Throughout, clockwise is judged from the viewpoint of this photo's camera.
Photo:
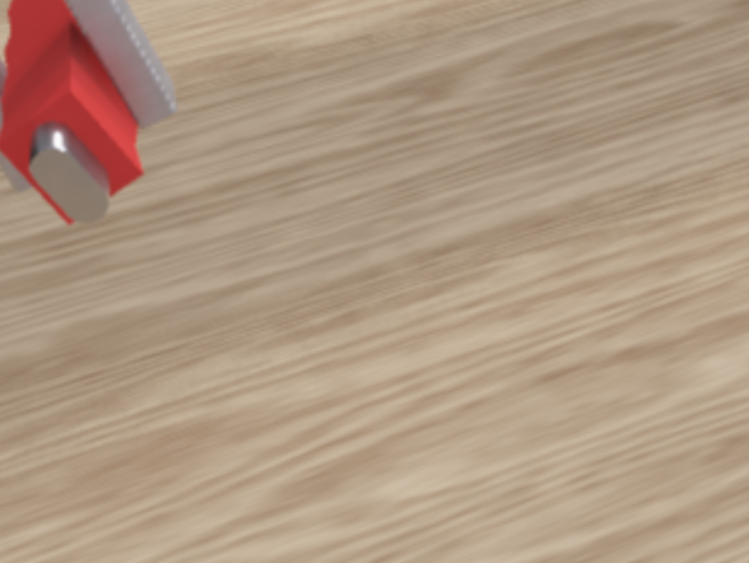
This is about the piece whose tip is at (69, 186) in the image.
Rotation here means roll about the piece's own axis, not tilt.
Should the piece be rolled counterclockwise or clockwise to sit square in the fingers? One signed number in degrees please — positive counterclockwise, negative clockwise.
-9
